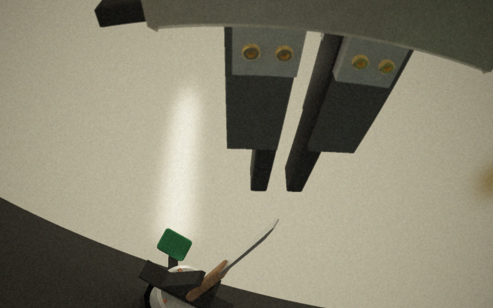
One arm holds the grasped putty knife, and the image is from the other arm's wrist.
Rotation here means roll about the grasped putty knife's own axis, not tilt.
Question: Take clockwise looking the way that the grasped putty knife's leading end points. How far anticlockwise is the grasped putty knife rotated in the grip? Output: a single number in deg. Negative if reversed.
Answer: 15
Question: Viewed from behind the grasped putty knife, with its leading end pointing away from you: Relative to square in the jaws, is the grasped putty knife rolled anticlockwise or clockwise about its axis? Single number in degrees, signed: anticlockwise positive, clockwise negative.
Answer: 15
